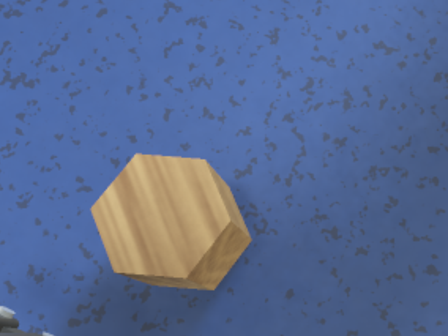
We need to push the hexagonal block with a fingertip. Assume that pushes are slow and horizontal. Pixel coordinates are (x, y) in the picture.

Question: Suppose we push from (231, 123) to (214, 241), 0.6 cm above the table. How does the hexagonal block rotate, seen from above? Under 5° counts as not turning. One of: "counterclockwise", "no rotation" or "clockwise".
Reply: clockwise
